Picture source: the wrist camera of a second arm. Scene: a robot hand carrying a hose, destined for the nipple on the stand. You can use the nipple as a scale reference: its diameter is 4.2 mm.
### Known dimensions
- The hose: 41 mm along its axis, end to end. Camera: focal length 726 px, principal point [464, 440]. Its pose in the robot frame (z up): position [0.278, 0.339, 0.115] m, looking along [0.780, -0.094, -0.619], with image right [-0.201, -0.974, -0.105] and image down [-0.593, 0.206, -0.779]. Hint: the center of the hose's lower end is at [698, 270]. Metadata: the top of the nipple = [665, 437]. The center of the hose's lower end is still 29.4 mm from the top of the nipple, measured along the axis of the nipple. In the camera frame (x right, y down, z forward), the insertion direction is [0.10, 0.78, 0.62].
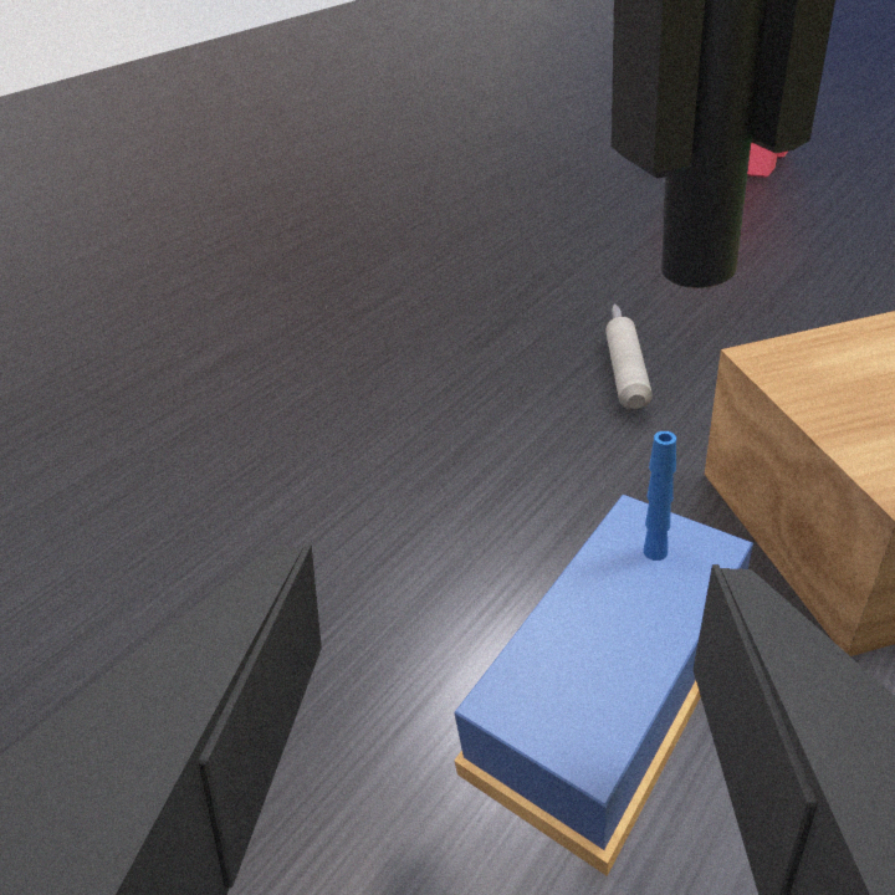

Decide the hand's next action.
Swing the hose's rear end 5° farther from the camera, pivoting on its lower end. Shift the hose 2 mm left and 3 mm farther from the camera. Then slide it straight on.
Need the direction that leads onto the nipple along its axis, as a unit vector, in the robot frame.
[0.00, 0.00, -1.00]
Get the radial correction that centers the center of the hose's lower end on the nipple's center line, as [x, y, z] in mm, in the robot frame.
[3.9, 0.5, 0.0]
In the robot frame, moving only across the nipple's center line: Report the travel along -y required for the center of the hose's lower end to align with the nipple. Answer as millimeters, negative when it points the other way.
-1
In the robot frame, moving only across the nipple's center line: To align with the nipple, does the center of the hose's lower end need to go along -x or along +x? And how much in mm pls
+x, 4 mm
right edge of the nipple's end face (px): [676, 438]
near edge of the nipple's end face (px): [664, 444]
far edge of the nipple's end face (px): [665, 431]
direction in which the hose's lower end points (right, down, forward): [0.15, 0.72, 0.67]
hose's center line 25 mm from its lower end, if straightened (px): [721, 44]
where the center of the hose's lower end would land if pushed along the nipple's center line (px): [679, 452]
